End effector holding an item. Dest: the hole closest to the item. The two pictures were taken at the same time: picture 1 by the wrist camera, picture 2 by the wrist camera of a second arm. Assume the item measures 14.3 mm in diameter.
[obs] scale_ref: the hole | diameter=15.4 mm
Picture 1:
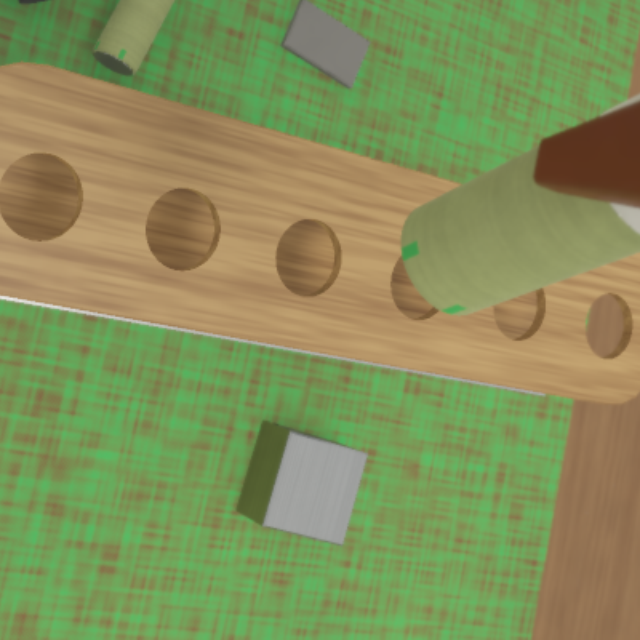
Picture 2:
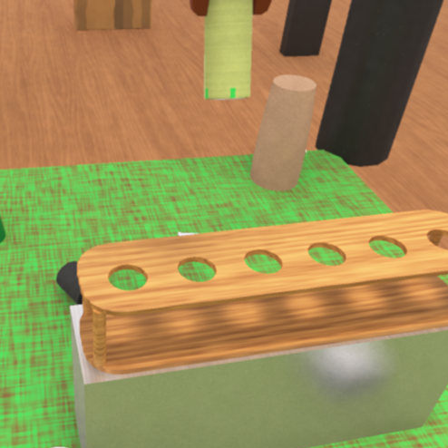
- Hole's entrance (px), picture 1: [183, 229]
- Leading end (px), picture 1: [444, 259]
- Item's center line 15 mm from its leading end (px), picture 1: [537, 219]
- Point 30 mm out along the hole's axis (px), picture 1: [264, 234]
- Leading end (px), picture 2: [226, 98]
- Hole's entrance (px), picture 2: [197, 269]
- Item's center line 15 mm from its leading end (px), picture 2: [227, 48]
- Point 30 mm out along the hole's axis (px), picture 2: [205, 206]
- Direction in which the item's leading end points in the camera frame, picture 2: [0.04, 0.95, 0.30]
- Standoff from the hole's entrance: 71.7 mm
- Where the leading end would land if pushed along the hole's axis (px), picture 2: [201, 270]
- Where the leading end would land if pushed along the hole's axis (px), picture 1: [189, 238]

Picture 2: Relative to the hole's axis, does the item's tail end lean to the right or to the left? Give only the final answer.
Left

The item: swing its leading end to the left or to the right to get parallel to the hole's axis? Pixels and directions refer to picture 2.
Left

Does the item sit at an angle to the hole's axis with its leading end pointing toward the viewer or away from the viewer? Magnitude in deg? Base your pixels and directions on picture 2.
19.6° toward

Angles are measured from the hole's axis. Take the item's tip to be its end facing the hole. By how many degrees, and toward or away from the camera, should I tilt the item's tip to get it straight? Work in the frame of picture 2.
19.6 degrees, away from the camera.

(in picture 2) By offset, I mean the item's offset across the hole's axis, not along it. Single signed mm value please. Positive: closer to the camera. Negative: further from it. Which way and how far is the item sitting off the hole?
0.6

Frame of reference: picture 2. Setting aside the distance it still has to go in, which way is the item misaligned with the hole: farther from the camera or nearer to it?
Nearer

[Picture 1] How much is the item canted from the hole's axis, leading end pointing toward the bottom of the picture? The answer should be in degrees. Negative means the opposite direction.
20.6

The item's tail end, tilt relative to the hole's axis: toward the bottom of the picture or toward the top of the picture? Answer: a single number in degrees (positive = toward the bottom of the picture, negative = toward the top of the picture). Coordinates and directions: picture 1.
-20.6

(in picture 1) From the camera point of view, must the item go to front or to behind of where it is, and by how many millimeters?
To front, 1.4 mm

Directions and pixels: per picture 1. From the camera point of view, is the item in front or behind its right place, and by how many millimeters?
Behind, 1.4 mm
